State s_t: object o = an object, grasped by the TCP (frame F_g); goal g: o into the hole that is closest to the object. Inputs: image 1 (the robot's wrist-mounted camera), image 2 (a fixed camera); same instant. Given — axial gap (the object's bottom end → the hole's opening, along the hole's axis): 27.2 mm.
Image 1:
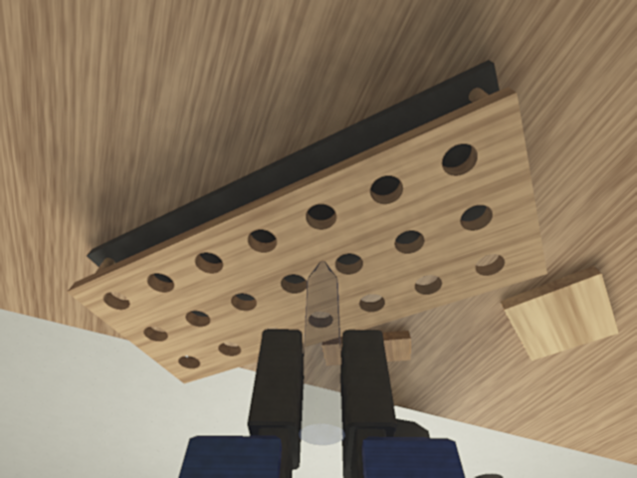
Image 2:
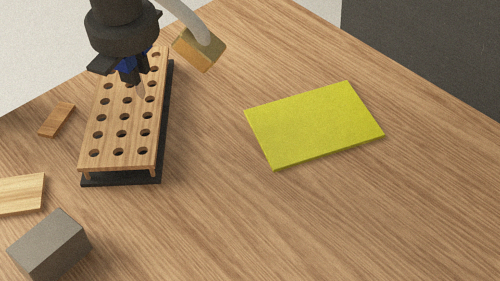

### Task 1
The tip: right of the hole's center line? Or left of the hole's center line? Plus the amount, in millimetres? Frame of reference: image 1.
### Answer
1 mm right
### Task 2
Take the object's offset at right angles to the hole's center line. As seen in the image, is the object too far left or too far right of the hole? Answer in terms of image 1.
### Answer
Too far right
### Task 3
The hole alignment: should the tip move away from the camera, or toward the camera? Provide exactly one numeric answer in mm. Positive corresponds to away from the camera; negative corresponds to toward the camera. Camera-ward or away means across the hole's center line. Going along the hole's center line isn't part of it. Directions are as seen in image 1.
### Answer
0
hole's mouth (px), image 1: [321, 217]
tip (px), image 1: [322, 263]
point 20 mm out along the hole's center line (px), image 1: [320, 249]
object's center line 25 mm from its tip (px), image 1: [322, 324]
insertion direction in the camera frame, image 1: [0.01, -0.60, 0.80]
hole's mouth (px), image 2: [147, 115]
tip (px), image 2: [142, 98]
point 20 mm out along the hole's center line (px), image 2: [144, 102]
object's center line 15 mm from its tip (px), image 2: [140, 88]
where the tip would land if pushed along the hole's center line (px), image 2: [147, 115]
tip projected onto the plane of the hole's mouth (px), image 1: [322, 216]
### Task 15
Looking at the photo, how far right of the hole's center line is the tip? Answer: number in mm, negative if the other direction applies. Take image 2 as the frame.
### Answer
0
